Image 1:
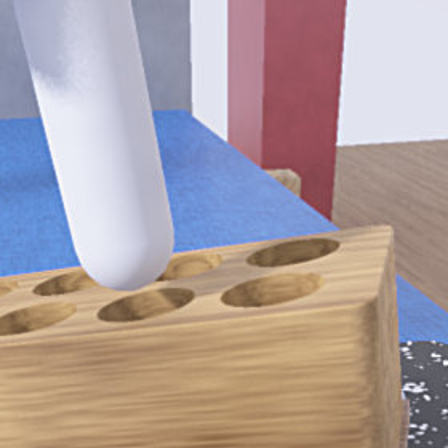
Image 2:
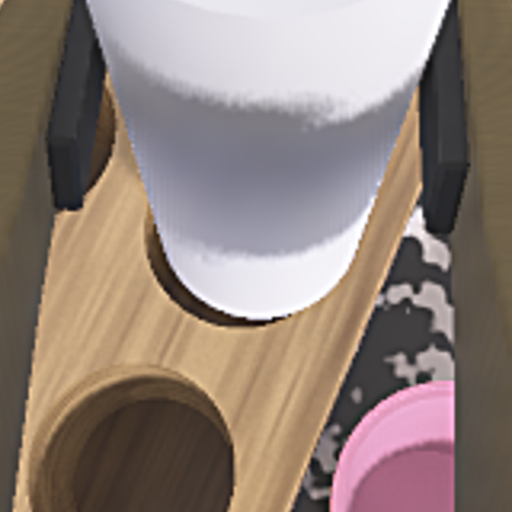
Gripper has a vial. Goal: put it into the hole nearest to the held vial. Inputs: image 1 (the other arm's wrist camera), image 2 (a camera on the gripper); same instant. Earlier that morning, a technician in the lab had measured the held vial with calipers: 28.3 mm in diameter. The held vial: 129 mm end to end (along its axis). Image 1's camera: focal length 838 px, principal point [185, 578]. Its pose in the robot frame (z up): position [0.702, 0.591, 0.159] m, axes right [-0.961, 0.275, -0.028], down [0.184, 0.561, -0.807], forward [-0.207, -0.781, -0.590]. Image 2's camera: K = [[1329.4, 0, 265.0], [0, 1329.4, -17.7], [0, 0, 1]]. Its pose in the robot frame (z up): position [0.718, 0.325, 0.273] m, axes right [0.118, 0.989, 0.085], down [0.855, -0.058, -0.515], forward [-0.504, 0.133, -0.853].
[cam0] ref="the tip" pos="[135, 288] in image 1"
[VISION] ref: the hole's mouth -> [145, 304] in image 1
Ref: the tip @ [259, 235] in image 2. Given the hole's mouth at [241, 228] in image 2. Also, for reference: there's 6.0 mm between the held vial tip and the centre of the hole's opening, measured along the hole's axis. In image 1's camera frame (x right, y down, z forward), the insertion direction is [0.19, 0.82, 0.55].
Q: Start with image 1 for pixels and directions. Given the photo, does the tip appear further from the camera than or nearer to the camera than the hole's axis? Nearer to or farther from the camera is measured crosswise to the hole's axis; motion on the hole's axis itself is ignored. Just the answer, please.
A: nearer
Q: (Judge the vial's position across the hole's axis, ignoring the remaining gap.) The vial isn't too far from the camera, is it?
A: No, it isn't.
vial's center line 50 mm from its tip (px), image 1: [92, 93]
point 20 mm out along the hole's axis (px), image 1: [130, 234]
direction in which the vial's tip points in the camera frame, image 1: [0.19, 0.82, 0.54]
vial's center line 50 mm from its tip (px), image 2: [261, 146]
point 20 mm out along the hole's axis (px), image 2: [241, 199]
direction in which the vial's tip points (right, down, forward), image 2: [-0.01, 0.38, 0.92]
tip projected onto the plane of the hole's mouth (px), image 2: [258, 243]
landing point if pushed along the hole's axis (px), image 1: [139, 308]
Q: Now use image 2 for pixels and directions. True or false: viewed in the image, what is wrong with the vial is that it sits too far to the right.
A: True
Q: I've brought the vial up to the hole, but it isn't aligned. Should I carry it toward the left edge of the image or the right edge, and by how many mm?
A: The left edge, 2.7 mm
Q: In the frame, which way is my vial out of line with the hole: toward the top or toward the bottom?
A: bottom
